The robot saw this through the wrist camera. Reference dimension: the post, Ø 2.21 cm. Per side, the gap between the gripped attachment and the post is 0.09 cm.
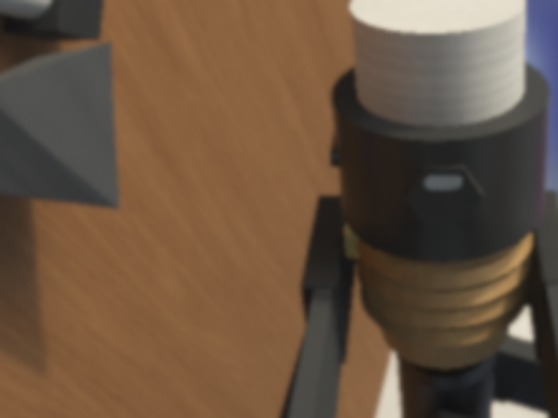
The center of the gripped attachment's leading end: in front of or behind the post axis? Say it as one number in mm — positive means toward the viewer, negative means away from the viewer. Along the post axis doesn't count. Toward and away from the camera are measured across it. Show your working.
Leading end at (445, 323), post at (445, 344)
Gap along the axis ≈ 7.3 mm
Pushed straight on, it lands at (445, 345)
Its miss has a component of 1.3 px toward the viewer
Scale that way ≈ 3.54 px/mm
Offset = 1.3 / 3.54 = 0.4 mm
Final answer: 0.4

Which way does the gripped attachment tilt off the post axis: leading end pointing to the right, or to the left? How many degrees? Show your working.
Leading end at (445, 323)
50 mm back along its center line: (440, 110)
If it were straight, that would be at (442, 129)
The difference has a component of 0.7 px to the left
At about 5.77 px/mm, that's 0.7 / 5.77 = 0.1 mm
Its back end leans asin(0.1 / 50) = 0° that way
Final answer: 0 degrees

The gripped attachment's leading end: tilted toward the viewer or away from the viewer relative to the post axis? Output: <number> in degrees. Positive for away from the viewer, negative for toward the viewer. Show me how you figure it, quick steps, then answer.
Leading end at (445, 323)
50 mm back along its center line: (440, 110)
If it were straight, that would be at (442, 129)
The difference has a component of 21.4 px away from the viewer
At about 3.3 px/mm, that's 21.4 / 3.3 = 6.5 mm
Its back end leans asin(6.5 / 50) = 7° that way, so its leading end points toward the viewer
Final answer: -7
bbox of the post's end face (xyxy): [403, 312, 488, 377]
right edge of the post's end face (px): (488, 343)
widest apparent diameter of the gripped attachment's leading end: 130 px
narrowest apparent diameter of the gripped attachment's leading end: 86 px
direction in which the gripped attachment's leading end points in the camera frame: [0.06, 0.82, 0.57]
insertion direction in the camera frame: [0.07, 0.74, 0.67]
